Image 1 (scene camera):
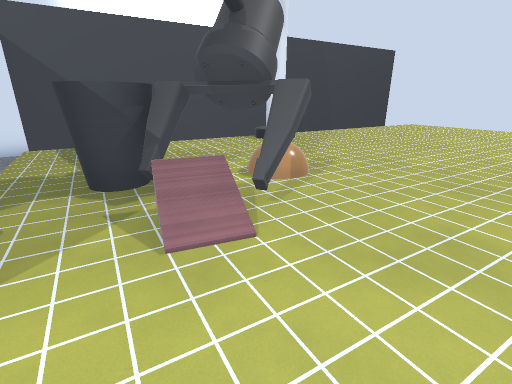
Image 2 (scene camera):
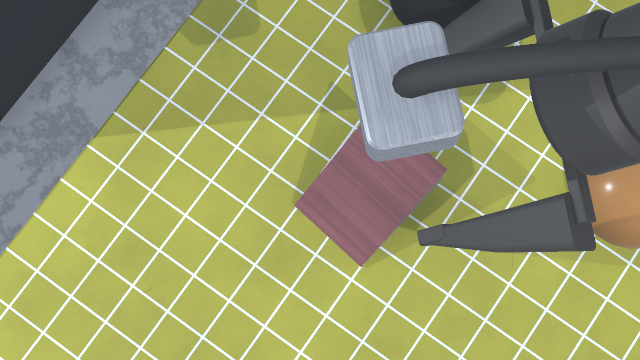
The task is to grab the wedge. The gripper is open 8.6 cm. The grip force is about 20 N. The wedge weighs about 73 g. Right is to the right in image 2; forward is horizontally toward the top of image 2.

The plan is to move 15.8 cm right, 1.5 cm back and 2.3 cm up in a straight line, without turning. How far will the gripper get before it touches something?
All the way
